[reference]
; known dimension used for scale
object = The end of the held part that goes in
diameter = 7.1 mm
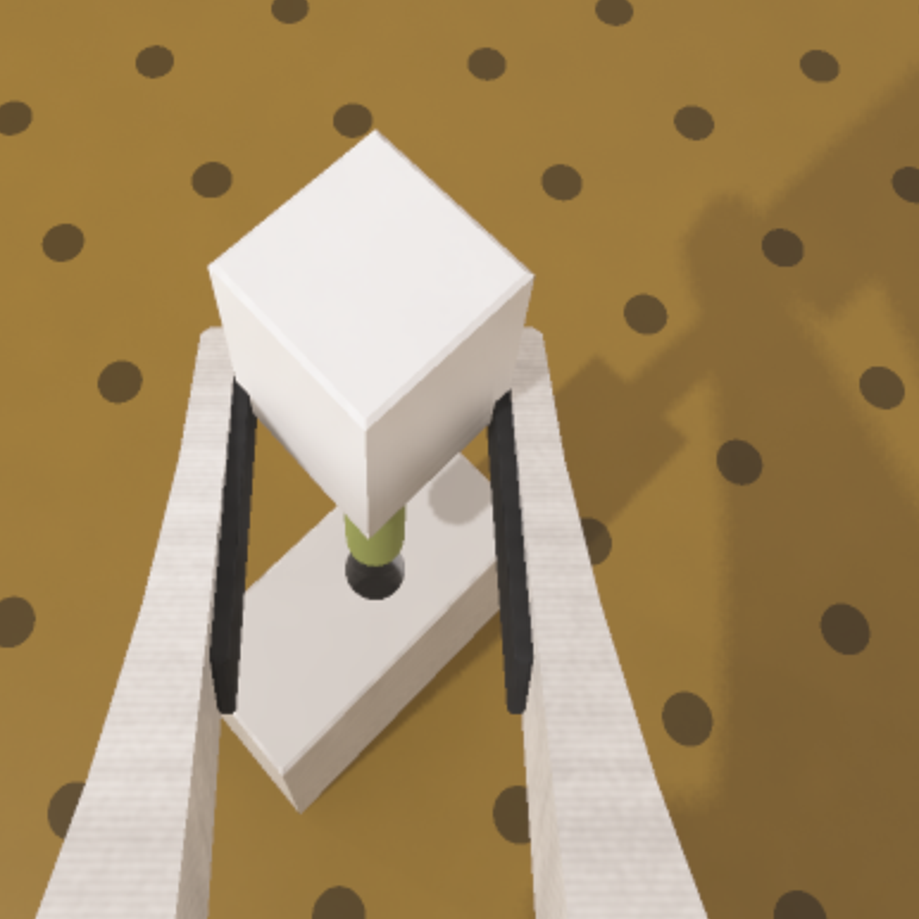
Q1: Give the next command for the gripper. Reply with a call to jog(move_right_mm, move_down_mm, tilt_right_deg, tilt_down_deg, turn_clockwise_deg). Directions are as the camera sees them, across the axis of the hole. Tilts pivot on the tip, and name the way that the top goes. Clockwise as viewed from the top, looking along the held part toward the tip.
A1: jog(0.0, 0.0, 0, 0, 0)
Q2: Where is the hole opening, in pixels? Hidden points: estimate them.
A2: (375, 568)
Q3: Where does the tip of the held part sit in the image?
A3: (375, 537)
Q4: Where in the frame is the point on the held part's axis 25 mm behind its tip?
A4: (374, 477)
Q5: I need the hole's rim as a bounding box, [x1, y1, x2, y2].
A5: [345, 538, 405, 600]
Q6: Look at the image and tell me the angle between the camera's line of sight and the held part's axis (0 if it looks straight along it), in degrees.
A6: 14
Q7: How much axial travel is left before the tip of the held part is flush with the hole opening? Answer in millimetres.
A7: Can't tell exactly when looking along the axis: roughly 3 to 24 mm. A look from the side would help.
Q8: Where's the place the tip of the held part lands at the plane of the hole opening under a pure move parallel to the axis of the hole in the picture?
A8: (374, 569)
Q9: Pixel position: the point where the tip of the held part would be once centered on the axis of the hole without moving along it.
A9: (375, 537)
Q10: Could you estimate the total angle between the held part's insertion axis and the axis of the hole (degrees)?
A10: 0
